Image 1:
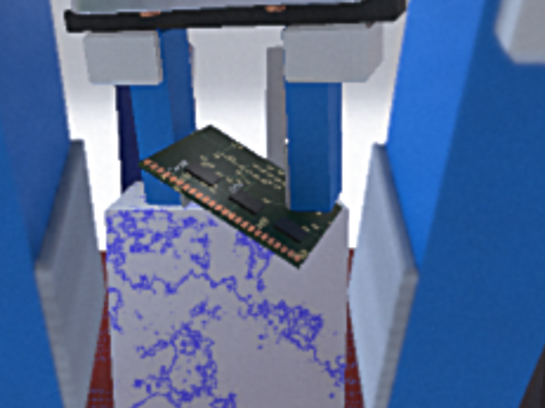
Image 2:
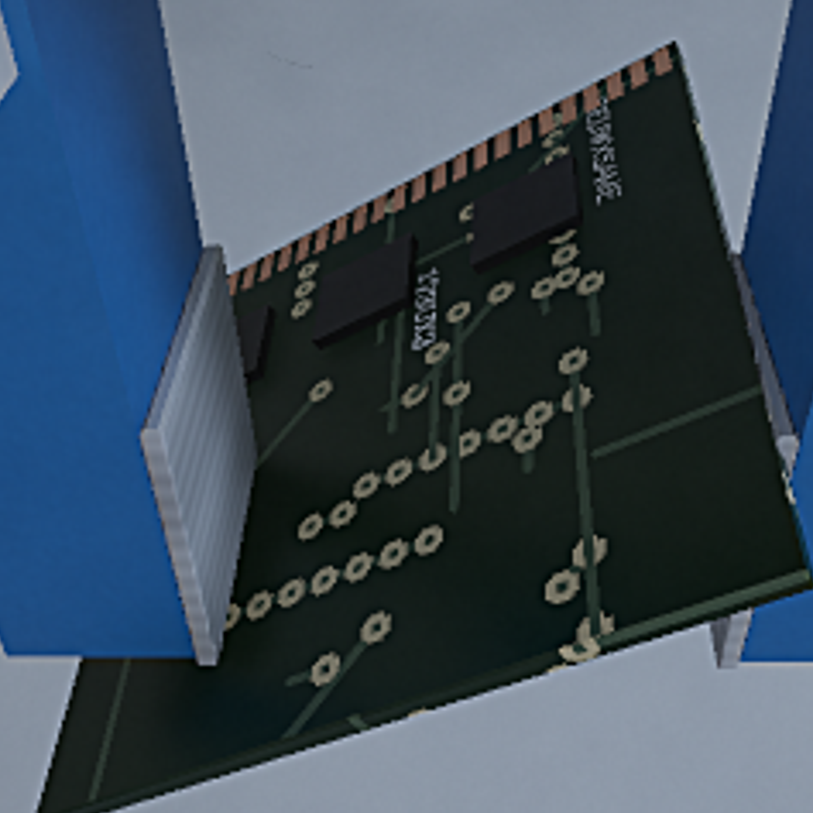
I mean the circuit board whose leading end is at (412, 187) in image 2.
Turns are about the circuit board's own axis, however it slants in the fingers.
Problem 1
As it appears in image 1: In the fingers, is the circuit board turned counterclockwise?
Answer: No
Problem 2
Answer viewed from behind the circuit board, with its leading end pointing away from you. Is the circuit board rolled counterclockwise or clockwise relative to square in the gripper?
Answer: Counterclockwise
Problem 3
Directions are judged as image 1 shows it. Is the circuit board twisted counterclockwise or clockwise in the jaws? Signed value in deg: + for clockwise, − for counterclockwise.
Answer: +31
